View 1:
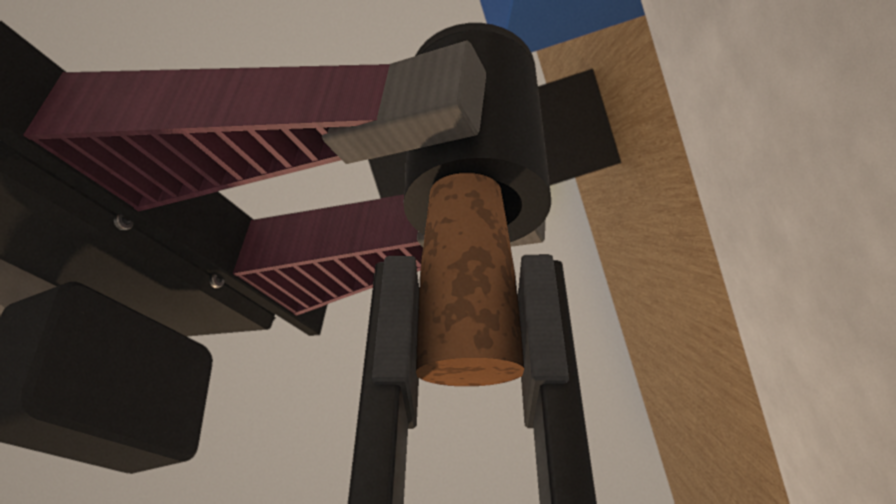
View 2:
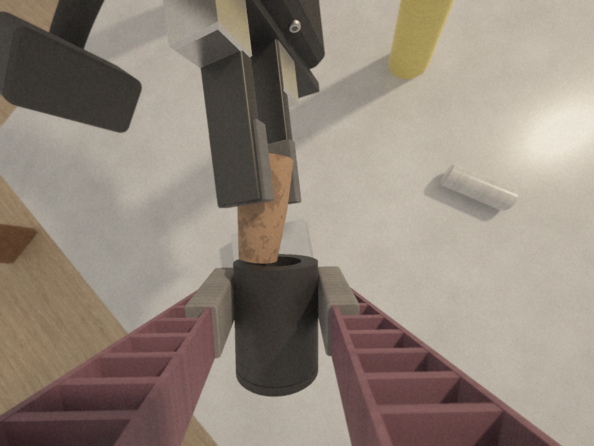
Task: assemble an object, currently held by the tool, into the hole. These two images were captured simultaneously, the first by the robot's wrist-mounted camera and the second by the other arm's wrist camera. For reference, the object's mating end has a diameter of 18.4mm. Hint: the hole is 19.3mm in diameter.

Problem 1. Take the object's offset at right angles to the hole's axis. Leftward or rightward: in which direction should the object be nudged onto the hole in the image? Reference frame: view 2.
Rightward

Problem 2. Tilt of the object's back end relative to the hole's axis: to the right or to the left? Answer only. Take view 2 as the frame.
right

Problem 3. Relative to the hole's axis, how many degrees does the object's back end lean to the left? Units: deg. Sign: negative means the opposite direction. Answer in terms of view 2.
-6

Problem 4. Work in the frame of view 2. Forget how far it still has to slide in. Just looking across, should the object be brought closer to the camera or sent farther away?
closer

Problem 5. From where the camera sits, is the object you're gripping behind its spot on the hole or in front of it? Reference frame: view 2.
Behind

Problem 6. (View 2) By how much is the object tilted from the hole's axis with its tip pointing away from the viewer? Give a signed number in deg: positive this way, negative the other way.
3

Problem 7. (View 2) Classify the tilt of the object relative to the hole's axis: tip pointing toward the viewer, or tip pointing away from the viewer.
away

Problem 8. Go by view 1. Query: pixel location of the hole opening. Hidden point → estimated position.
(477, 207)

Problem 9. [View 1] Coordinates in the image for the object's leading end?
(465, 193)

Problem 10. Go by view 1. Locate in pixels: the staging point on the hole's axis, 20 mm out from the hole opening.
(479, 288)

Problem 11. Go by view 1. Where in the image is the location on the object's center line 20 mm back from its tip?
(467, 282)

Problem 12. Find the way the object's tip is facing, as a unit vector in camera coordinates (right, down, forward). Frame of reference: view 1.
[-0.01, -0.89, 0.45]

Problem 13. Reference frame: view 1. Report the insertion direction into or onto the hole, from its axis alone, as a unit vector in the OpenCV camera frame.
[0.00, -0.83, 0.55]

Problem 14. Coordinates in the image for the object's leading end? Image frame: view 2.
(258, 258)

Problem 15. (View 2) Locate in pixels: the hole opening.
(276, 261)

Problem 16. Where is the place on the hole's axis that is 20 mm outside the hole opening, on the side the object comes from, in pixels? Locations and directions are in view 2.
(275, 208)

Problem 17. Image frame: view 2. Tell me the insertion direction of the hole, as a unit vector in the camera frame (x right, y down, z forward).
[0.01, 1.00, 0.07]

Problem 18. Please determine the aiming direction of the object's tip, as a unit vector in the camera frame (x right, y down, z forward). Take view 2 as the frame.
[-0.10, 0.99, 0.11]

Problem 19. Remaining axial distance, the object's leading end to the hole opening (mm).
1.0 mm

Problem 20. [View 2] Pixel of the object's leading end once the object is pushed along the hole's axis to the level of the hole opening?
(258, 261)

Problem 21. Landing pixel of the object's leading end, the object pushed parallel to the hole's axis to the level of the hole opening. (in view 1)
(465, 189)
